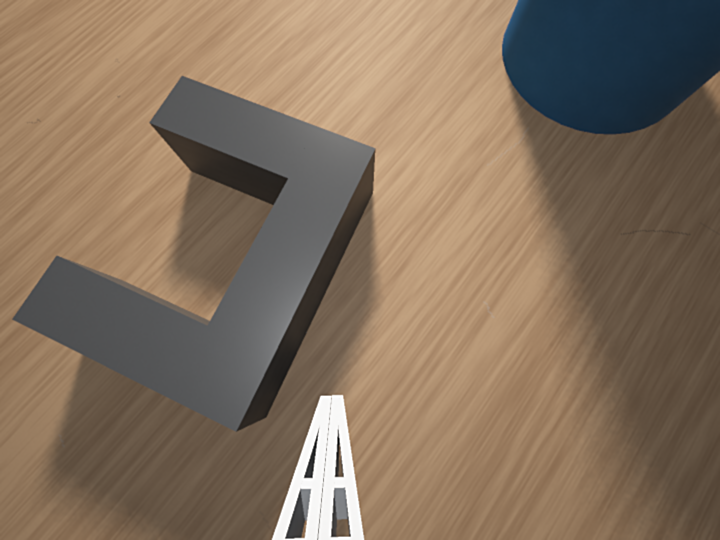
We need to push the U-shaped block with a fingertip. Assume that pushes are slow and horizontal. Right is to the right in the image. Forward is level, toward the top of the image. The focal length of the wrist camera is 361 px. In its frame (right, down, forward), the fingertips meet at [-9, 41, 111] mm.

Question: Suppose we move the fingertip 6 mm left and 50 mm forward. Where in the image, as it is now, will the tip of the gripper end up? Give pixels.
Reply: [316, 250]

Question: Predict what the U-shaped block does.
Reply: It slides, and turns counterclockwise by about 10° (seen from above).

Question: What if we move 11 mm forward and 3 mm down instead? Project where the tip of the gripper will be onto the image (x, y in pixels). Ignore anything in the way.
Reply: [333, 366]
